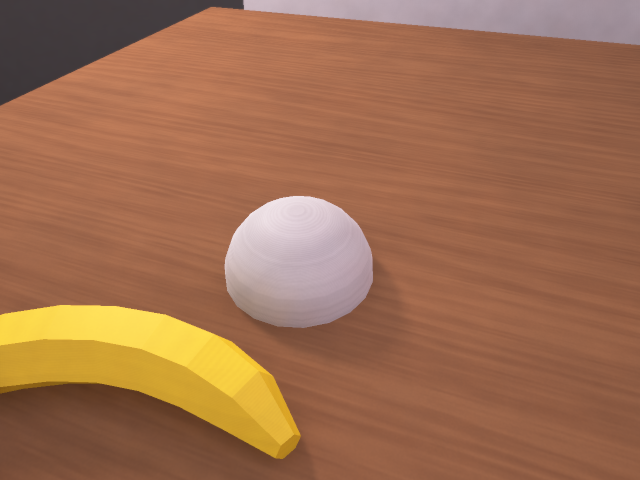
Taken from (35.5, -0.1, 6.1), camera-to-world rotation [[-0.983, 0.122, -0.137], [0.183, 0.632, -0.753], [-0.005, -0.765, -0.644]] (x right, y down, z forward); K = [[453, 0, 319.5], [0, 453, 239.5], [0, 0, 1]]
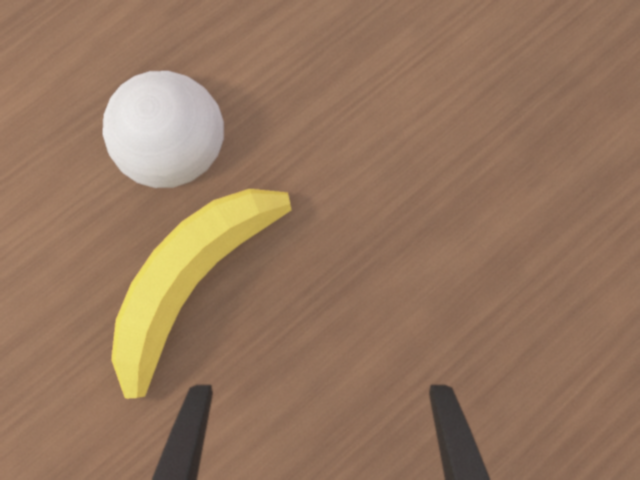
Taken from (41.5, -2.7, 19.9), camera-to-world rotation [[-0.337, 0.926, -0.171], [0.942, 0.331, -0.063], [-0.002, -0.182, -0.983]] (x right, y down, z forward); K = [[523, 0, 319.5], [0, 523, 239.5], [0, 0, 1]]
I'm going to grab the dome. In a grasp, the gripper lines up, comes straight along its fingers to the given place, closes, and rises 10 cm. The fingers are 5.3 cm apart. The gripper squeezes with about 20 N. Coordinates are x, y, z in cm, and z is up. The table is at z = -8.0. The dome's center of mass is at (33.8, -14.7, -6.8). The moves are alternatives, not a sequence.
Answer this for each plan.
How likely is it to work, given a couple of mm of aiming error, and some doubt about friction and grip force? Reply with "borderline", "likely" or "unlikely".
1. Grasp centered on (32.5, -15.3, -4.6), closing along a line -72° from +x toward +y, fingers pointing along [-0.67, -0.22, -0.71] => unlikely
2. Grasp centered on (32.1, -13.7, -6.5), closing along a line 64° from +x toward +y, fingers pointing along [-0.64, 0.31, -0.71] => unlikely
